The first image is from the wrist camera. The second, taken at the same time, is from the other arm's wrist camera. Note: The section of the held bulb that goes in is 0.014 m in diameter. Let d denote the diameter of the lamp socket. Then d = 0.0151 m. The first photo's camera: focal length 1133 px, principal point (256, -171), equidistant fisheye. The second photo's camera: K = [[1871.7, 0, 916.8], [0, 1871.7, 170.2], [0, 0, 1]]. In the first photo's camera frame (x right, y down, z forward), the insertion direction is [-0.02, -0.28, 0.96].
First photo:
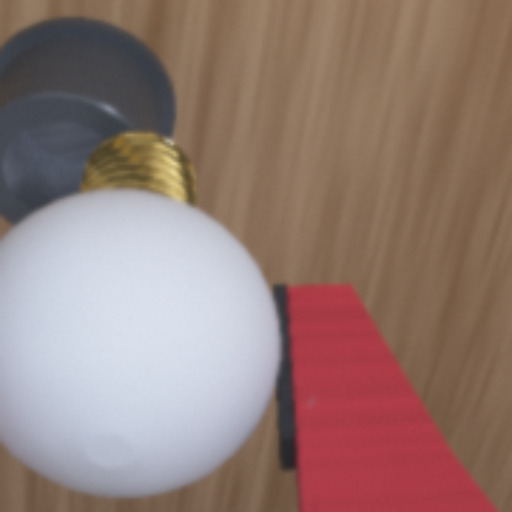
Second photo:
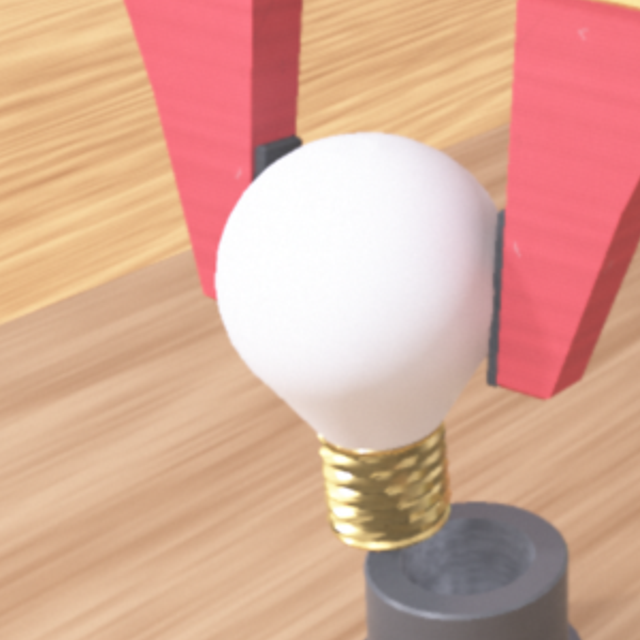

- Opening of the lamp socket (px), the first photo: (62, 172)
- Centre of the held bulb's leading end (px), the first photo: (140, 178)
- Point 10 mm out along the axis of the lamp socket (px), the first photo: (52, 220)
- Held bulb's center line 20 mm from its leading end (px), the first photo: (128, 273)
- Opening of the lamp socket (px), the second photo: (467, 555)
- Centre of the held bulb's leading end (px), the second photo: (390, 517)
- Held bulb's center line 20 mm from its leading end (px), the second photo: (377, 369)
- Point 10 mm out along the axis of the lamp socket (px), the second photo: (465, 480)
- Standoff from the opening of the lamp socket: 2.4 mm
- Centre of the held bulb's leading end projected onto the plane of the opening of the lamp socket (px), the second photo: (391, 535)
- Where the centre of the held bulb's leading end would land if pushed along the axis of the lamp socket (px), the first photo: (141, 167)
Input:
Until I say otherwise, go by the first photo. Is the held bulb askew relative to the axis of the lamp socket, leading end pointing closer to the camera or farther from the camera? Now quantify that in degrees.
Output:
3° farther
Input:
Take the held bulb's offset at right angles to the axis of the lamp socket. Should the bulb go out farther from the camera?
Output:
Yes
